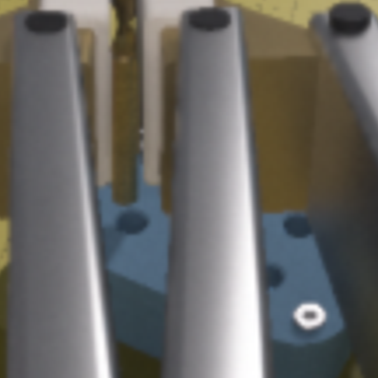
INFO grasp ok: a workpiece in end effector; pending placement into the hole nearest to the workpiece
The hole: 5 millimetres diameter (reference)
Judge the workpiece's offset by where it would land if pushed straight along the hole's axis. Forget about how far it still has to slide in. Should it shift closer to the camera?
Yes
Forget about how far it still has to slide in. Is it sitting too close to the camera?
No
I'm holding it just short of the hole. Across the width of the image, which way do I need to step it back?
To the right.
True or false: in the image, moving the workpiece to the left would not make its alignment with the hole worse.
False
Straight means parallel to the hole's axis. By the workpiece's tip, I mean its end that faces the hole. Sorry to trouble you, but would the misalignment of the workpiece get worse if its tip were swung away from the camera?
No
